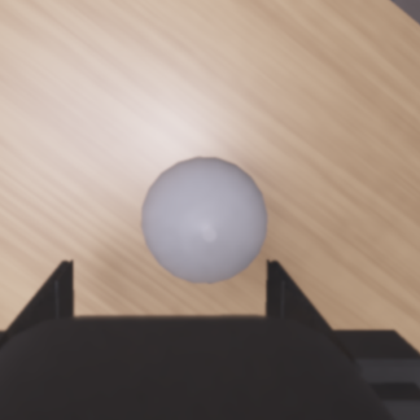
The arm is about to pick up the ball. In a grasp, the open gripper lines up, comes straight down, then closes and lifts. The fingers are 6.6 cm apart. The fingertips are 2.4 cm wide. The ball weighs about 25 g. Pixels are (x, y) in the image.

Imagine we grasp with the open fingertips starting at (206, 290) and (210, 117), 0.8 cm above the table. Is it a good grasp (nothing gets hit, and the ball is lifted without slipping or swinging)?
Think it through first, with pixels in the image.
Way in: clear.
The fingers overlap it by 3.5 cm from their tips.
Width at the pads: 4.2 cm
Once gripped, the pads press on it head-on.
Weight: about 25 g
Center of mass: (203, 218), 0.3 cm horizontally from the middle of where it's gripped
The pads can hold that.
Answer: Yes.
